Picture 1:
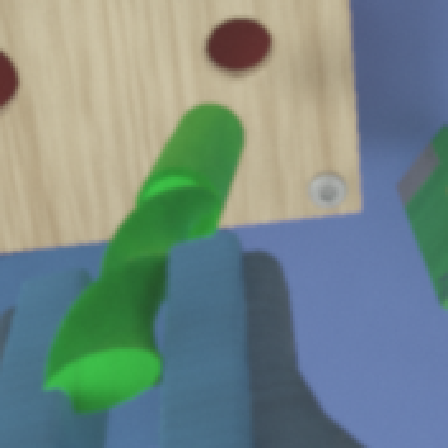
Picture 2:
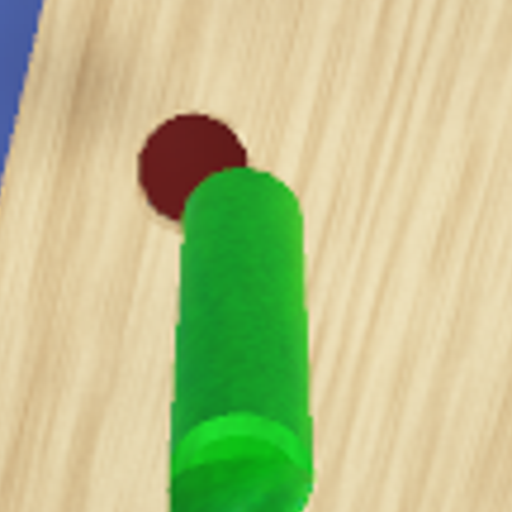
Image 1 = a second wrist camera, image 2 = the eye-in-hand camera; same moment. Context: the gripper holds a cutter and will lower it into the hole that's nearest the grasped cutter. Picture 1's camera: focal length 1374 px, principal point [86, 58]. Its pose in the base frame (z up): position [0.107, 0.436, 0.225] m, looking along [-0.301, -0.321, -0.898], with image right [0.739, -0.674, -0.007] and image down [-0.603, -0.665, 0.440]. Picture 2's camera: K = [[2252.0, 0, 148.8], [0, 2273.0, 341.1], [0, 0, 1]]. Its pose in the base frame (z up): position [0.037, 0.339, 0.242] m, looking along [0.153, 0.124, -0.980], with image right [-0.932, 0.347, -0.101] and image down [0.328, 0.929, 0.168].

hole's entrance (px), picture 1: [240, 49]
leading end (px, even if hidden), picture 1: [211, 135]
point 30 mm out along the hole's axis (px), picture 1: [260, 144]
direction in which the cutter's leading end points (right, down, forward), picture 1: [0.18, -0.16, 0.97]
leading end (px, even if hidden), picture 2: [242, 217]
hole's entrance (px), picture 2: [192, 171]
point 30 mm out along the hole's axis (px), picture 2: [161, 207]
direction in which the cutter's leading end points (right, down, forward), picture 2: [0.04, -0.49, 0.87]
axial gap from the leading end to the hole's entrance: 25.4 mm
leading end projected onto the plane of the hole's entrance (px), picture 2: [259, 186]
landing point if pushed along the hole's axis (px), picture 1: [199, 56]
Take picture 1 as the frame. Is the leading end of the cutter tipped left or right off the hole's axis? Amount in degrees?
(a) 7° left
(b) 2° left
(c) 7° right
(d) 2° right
c
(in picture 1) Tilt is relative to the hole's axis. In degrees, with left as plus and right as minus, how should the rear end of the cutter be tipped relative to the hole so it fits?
-7°
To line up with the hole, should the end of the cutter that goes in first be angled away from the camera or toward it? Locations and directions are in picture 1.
toward
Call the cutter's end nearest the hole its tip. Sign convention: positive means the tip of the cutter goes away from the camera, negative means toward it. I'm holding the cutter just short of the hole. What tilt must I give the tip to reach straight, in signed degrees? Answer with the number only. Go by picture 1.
-19
